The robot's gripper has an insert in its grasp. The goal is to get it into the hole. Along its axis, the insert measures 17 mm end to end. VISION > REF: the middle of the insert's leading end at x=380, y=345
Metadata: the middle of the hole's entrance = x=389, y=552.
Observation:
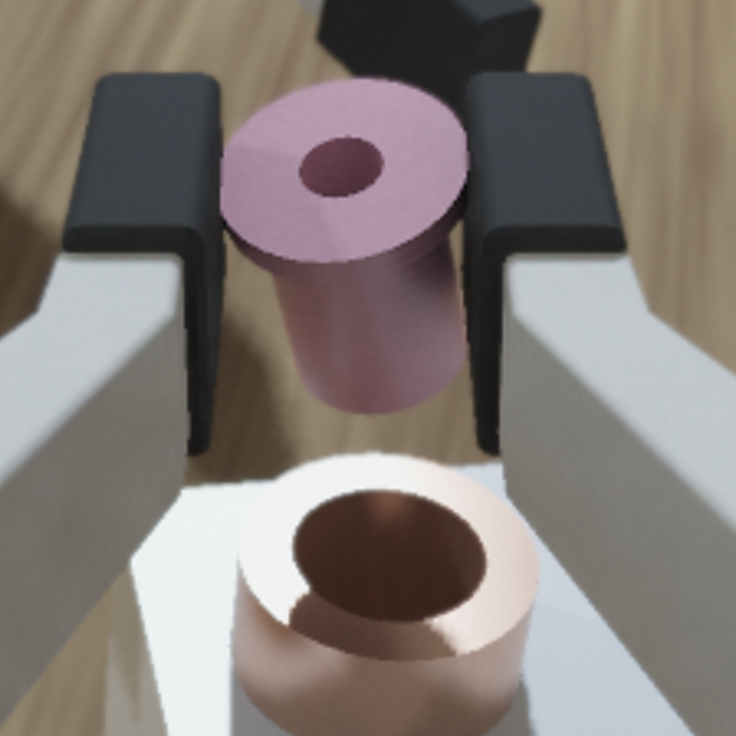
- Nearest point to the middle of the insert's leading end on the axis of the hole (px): x=410, y=401
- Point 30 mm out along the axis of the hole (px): x=439, y=187
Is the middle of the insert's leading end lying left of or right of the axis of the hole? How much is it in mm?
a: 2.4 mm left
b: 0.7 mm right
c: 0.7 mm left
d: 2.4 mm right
a
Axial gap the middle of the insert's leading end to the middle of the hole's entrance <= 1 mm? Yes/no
No
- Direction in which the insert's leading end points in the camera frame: [0.15, 0.71, 0.69]
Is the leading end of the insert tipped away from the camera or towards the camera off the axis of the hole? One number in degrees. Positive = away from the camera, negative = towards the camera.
14.2
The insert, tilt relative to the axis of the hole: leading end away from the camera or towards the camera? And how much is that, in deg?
Away, 14.2°
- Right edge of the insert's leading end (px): x=467, y=345
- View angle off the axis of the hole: 48.6°
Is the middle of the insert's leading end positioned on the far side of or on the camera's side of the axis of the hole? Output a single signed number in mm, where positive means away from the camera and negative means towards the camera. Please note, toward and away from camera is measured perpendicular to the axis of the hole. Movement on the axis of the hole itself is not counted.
5.7
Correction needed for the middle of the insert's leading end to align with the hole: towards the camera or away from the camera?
Towards
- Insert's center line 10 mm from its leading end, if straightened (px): x=396, y=223
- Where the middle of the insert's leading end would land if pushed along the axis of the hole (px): x=362, y=494
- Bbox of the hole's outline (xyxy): [291, 488, 486, 622]
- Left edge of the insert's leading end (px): x=295, y=346
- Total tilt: 19.0°
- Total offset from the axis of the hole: 6.2 mm
